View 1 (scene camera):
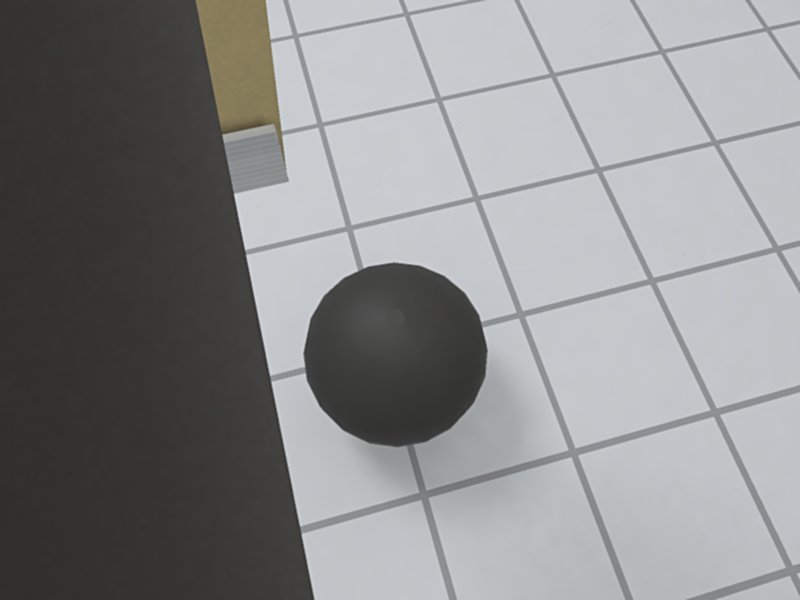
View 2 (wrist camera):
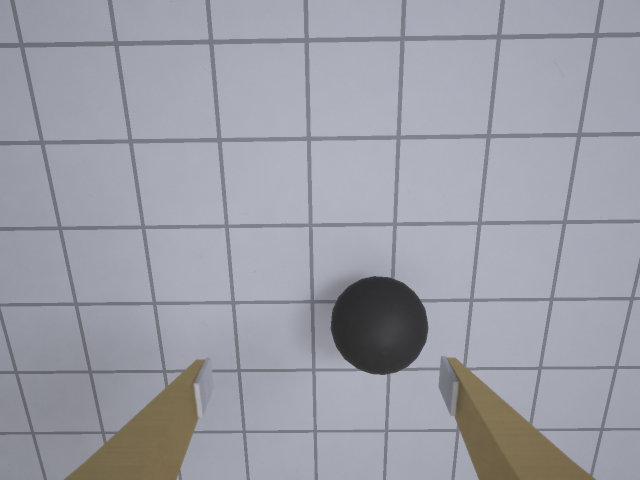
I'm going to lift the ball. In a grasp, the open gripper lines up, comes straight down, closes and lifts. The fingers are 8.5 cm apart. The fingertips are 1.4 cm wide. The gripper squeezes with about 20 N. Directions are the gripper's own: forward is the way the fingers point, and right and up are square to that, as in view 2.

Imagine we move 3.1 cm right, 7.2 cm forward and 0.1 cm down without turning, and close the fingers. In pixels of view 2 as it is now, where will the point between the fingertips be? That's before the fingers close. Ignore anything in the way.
(382, 292)

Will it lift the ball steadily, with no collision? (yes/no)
no

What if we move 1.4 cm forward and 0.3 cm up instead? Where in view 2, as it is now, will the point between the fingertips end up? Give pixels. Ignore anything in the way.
(325, 344)

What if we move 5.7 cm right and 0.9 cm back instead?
(489, 387)

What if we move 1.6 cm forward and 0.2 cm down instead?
(325, 352)

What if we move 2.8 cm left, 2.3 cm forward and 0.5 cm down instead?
(260, 350)

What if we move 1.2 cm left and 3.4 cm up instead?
(290, 288)

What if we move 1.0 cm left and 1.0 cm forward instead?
(301, 357)

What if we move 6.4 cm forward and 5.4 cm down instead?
(325, 386)
